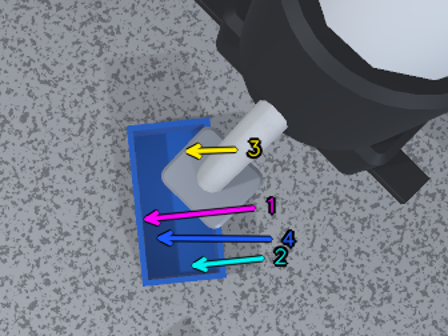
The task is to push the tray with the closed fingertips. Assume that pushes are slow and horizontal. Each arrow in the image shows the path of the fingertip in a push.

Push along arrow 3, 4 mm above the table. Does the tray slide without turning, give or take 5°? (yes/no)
no
